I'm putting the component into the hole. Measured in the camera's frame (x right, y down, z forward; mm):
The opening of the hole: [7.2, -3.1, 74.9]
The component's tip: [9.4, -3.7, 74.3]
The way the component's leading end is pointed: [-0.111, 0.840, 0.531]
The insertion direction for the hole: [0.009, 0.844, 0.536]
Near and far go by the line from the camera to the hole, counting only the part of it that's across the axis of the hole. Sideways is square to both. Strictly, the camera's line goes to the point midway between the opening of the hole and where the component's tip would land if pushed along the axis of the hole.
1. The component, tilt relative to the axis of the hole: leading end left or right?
left
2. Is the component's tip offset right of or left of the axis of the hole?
right
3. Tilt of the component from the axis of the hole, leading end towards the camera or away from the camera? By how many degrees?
towards, 1.0°
